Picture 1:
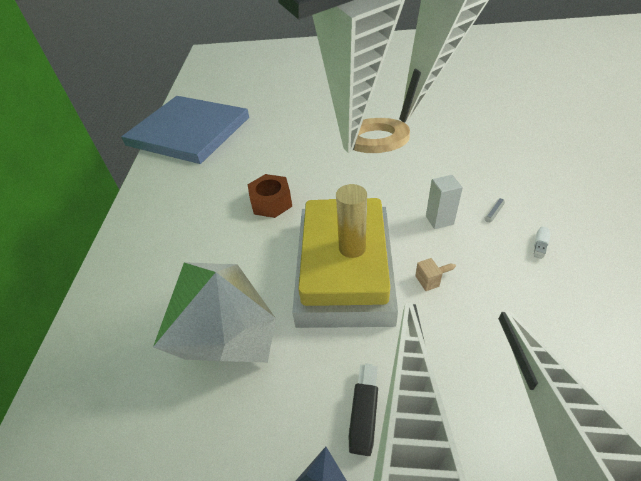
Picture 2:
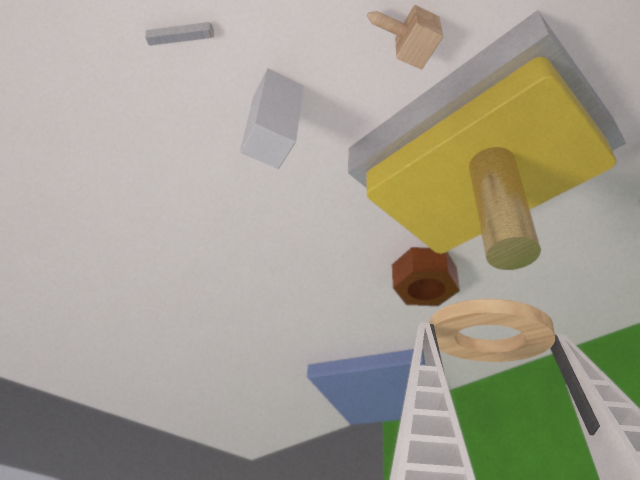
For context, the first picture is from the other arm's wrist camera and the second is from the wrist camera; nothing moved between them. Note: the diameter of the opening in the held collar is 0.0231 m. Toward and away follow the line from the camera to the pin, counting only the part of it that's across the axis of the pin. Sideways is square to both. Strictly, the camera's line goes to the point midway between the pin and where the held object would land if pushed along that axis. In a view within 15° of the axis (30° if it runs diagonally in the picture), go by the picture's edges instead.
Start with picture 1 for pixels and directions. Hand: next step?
Tilt the held collar's back end 2 degrees to the right and 9 degrees toward the viewer, pivoting on its leading end. Shift the held collar 15 mm to the left and 8 mm toward the viewer. Then slide it straight on.
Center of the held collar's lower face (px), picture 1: [375, 138]
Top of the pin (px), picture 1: [351, 194]
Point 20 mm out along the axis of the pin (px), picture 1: [351, 169]
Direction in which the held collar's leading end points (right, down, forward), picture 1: [0.09, 0.78, 0.61]
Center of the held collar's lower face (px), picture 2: [489, 326]
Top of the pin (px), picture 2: [513, 254]
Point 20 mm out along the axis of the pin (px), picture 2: [523, 295]
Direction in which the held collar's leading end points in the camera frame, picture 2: [0.13, -0.83, 0.54]
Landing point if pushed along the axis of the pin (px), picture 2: [474, 243]
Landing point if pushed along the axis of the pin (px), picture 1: [374, 186]
